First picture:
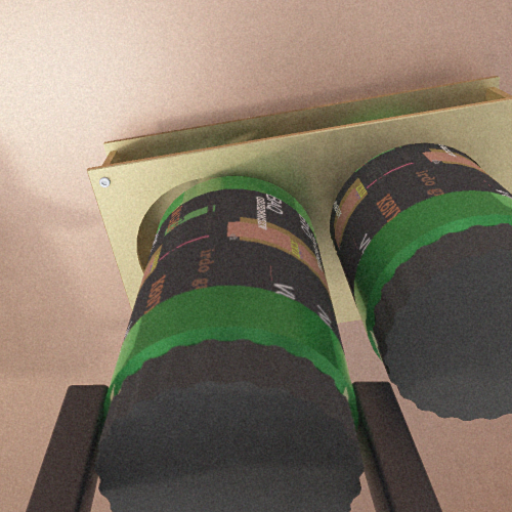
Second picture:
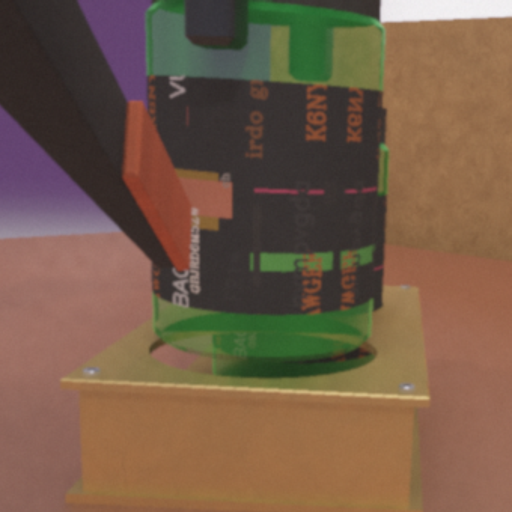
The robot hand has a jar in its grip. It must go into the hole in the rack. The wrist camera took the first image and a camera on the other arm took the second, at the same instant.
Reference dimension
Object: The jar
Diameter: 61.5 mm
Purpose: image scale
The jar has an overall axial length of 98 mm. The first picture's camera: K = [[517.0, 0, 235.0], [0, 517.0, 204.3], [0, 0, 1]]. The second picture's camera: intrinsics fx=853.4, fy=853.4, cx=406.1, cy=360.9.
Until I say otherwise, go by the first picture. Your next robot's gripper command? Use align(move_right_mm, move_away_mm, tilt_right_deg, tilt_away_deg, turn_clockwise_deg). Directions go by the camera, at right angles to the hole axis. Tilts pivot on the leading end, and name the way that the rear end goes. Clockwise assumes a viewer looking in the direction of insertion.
align(-7.6, 3.0, 2, -1, 0)
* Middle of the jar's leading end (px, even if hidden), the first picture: [235, 246]
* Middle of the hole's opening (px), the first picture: [216, 250]
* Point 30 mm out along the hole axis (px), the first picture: [214, 295]
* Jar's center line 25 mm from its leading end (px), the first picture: [234, 284]
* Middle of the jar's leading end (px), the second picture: [264, 333]
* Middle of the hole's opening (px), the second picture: [265, 348]
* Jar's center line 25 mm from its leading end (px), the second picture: [265, 247]
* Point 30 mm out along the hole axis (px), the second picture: [267, 240]
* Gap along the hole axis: 2.3 mm
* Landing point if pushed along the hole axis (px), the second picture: [264, 341]
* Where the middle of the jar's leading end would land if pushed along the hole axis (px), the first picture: [235, 243]

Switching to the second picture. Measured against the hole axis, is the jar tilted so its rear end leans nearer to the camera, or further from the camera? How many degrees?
2° nearer

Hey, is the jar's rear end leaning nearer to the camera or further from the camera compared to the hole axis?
Nearer
